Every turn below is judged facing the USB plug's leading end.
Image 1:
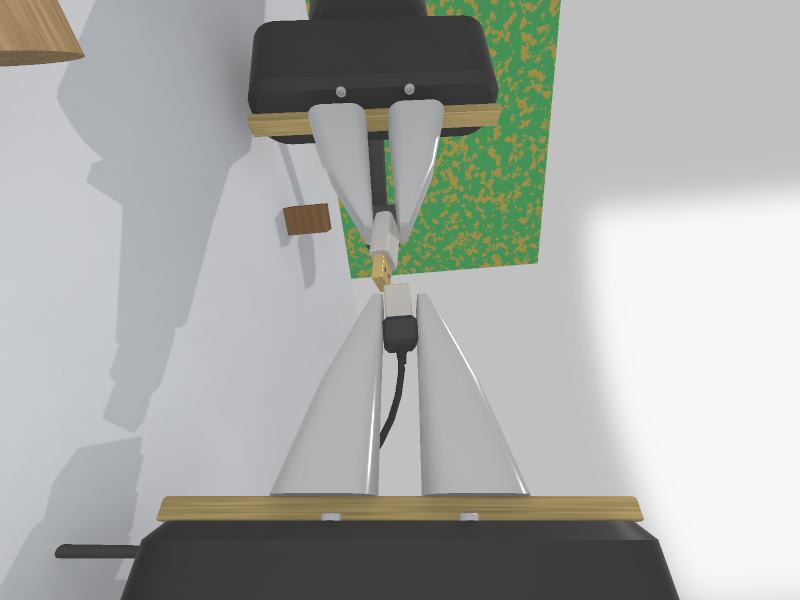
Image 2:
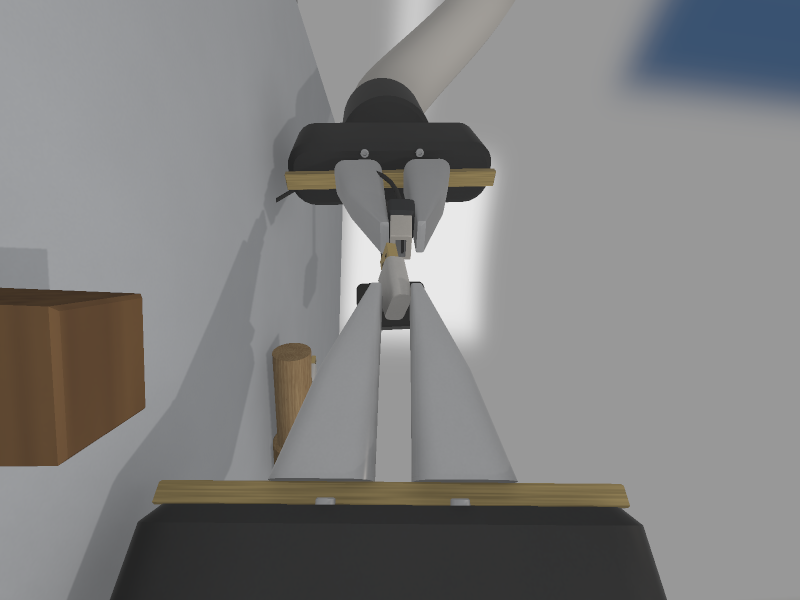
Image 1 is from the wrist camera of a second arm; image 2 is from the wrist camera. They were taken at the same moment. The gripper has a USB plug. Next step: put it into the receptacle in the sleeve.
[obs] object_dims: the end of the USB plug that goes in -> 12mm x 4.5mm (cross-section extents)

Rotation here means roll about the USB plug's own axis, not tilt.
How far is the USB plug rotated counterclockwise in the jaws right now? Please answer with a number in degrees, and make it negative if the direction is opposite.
+16

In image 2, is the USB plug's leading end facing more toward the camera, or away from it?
Away

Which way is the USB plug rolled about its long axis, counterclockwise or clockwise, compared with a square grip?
Counterclockwise
